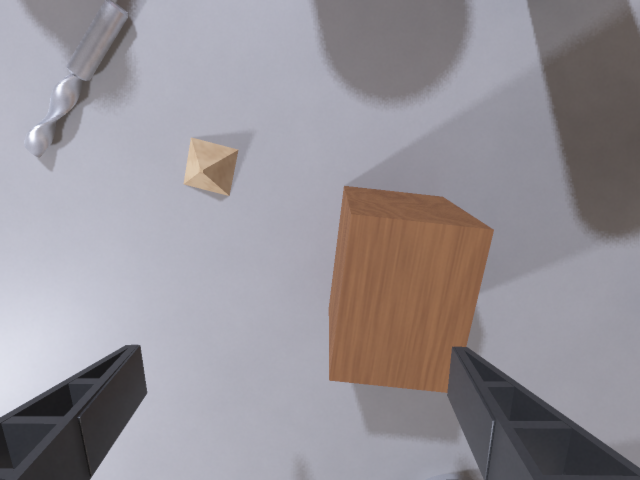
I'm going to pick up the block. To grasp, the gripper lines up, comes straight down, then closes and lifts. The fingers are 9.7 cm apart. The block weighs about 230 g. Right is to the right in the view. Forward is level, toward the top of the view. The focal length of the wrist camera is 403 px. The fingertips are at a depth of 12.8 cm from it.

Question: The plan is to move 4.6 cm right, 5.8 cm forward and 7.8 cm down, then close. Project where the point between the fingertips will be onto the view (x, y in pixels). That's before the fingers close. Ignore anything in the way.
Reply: (405, 162)

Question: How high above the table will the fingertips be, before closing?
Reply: 5.5 cm

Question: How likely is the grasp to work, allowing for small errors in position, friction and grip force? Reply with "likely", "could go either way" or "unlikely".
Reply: unlikely

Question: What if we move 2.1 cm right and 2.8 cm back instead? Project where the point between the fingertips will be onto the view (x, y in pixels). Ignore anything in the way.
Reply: (358, 443)
